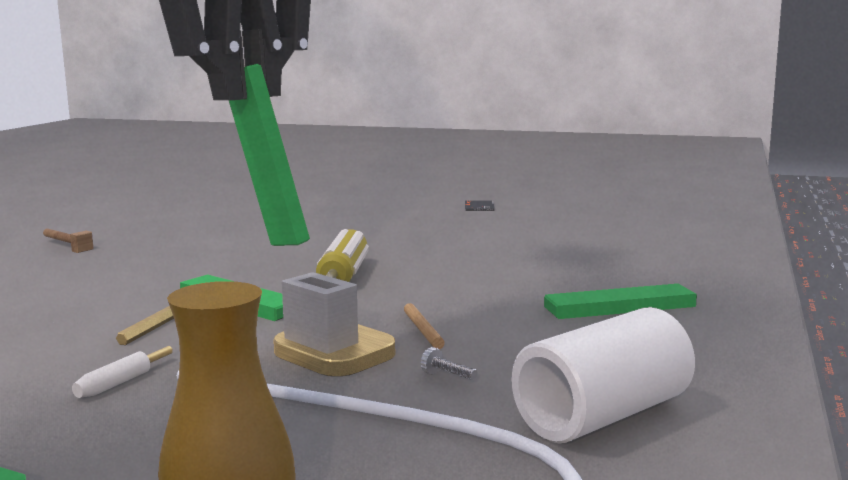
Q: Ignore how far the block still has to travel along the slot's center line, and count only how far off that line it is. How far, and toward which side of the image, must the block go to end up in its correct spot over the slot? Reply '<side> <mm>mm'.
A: right 12.2mm
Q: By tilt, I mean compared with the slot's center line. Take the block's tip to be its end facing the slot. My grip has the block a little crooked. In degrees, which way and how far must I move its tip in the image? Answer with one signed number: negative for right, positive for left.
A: 13°
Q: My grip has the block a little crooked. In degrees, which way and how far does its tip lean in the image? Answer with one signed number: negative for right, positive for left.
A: -13°
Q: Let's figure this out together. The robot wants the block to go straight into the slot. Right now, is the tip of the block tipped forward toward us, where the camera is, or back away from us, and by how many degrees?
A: Forward toward us, 3 degrees.
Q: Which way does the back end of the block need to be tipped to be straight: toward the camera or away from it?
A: The back end needs to be tipped toward the camera.
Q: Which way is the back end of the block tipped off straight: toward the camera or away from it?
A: The back end is tipped away from the camera.
